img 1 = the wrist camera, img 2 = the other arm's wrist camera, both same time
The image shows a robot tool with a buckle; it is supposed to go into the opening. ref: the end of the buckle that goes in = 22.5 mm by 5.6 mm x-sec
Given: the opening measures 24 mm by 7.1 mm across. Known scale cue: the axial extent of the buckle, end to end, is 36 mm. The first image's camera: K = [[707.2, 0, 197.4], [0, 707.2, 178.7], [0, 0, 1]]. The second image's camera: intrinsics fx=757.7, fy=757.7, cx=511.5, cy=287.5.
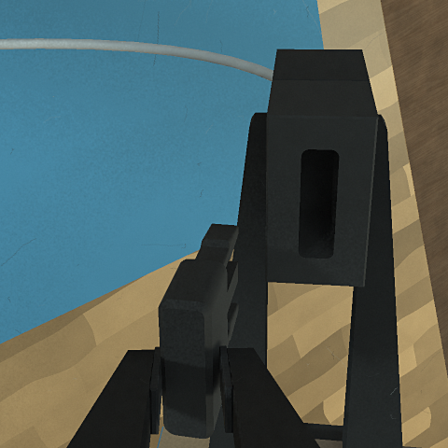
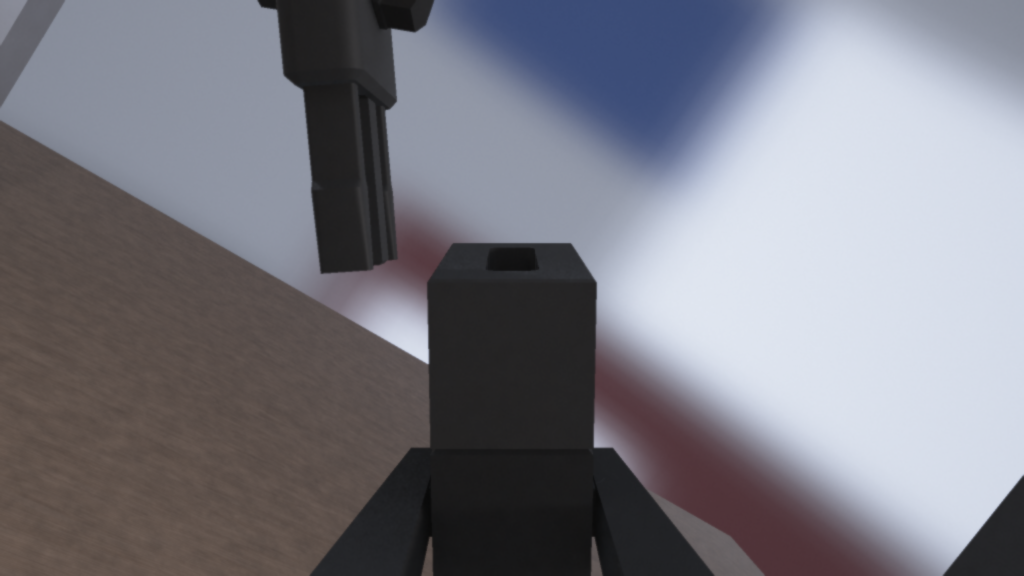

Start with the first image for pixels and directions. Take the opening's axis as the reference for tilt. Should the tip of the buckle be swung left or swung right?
It should be swung left.
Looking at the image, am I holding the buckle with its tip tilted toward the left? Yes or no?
No
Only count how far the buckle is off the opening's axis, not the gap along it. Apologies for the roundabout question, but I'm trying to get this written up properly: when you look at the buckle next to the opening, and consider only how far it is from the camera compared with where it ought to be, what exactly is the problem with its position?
It's too far from the camera
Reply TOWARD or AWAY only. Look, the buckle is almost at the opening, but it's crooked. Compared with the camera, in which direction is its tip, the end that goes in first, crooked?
AWAY
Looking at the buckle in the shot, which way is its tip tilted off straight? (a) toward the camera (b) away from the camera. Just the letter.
b
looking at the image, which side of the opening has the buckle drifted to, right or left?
left
